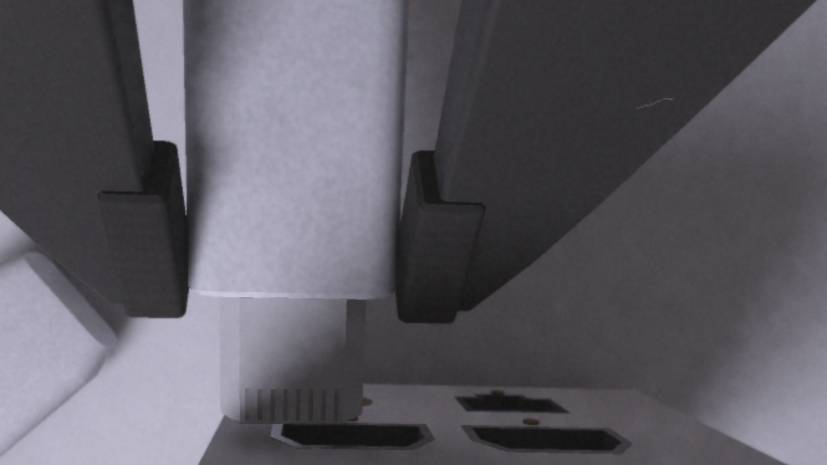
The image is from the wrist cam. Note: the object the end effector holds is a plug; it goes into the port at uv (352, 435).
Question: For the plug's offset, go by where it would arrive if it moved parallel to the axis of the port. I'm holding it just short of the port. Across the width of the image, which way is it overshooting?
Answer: To the left.

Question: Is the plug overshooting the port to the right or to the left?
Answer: left

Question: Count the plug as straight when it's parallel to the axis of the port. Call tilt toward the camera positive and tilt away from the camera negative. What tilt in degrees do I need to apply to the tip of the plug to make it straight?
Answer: +4°
